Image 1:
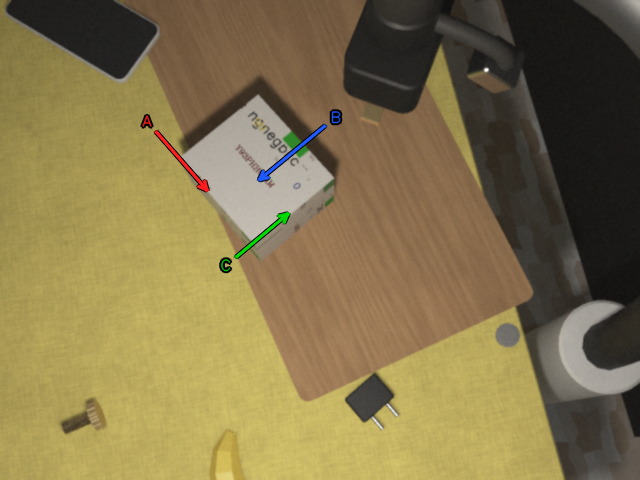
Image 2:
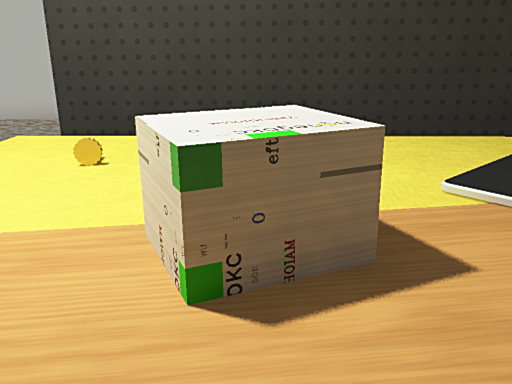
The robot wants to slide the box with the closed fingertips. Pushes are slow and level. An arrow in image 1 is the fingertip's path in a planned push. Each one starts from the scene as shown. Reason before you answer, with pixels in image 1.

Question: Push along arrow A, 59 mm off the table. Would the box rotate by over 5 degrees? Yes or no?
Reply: Center of mass: [259, 180]
Path: [156, 132] to [206, 189]
Looking along the push, its line passes 47 mm right of the center of mass.
Pushing on the right turns it counterclockwise.
Answer: Yes

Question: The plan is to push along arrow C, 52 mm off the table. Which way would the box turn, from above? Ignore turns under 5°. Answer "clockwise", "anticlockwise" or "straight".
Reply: Center of mass: [259, 180]
Path: [236, 256] to [287, 214]
Looking along the push, its line passes 47 mm right of the center of mass.
Pushing on the right turns it counterclockwise.
Answer: anticlockwise
